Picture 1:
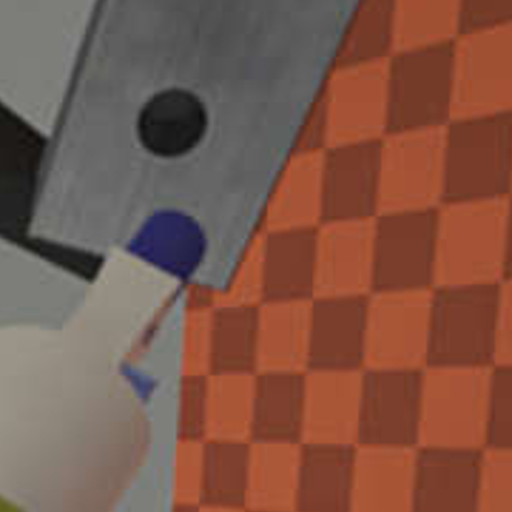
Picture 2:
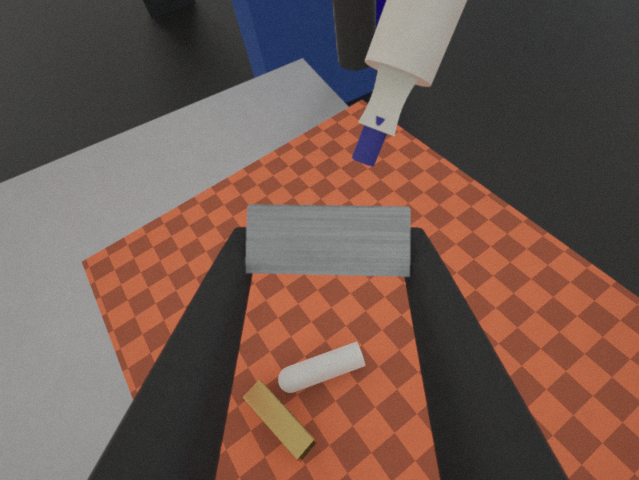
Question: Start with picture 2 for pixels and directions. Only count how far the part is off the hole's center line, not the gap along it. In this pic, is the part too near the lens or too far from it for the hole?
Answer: Too far

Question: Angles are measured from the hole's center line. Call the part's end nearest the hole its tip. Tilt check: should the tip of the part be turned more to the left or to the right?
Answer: right

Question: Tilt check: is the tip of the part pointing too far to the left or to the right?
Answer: left

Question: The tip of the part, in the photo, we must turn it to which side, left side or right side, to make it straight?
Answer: right

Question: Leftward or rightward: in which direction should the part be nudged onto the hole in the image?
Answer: Leftward

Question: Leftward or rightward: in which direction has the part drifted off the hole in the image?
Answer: Rightward

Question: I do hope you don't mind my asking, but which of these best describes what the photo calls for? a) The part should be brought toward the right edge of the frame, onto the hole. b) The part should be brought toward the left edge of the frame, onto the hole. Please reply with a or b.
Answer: b

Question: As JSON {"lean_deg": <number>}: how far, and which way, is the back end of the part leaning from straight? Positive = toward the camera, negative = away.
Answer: {"lean_deg": 19}

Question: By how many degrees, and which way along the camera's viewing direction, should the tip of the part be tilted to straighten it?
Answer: 19° toward the camera
